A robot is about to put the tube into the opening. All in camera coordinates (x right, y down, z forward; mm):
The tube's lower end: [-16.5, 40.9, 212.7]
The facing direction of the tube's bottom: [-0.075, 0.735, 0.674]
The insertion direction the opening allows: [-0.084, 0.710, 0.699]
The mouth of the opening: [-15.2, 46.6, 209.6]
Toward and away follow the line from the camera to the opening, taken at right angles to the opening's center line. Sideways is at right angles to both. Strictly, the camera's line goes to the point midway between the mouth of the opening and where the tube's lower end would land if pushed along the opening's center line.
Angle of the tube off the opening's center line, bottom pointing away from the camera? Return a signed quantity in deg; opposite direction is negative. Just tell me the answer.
-2
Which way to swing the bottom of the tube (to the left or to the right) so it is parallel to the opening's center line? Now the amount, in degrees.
Left, 1 degree
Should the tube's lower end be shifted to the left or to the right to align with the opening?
Right
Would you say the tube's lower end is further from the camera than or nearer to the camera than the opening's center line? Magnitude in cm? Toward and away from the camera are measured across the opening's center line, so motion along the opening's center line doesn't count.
Further, 0.62 cm
